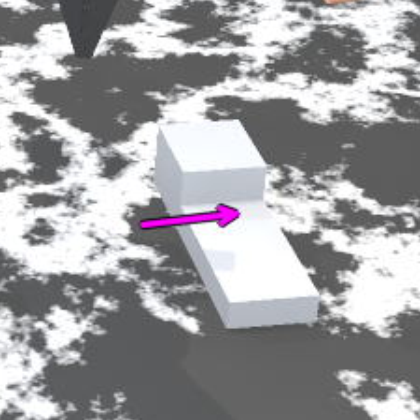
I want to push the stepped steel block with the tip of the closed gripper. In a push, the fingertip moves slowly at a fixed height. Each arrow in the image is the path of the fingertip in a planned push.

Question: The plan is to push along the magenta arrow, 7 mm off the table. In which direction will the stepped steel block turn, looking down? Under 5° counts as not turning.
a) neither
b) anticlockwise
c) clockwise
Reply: c
